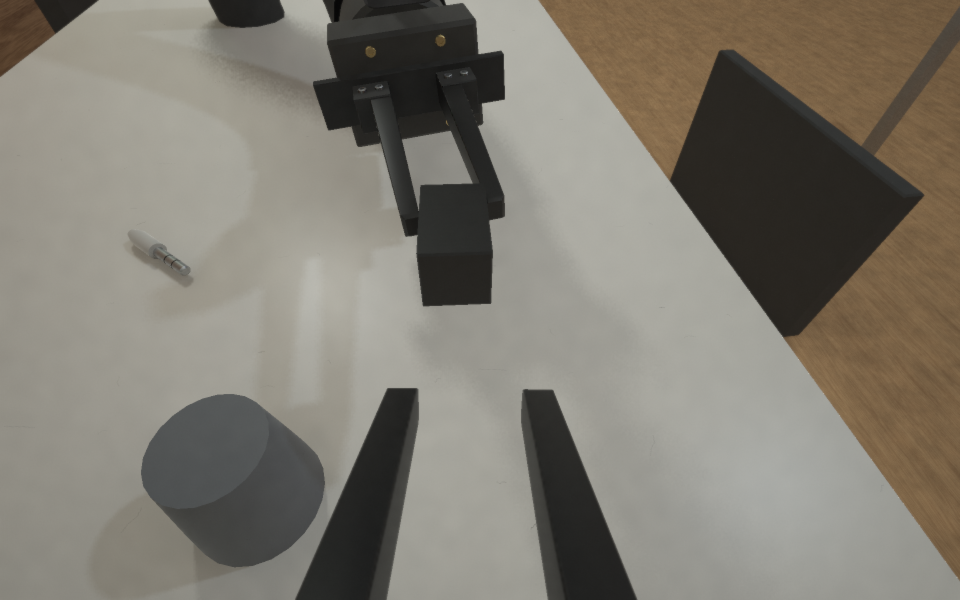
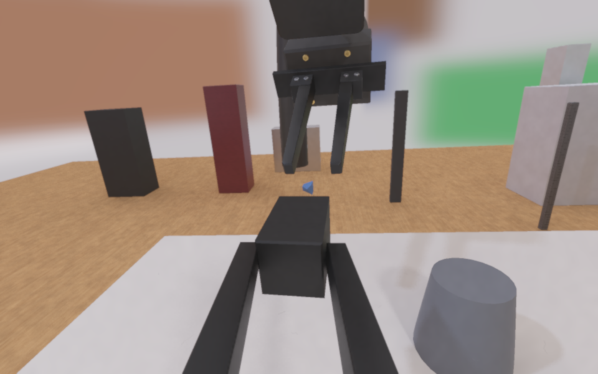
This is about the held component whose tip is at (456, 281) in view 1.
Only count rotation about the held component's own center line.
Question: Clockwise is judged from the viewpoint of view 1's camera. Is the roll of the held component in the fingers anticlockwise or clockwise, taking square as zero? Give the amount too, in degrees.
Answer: Clockwise, 5 degrees
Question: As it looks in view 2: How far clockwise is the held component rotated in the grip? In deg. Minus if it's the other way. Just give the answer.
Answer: -5
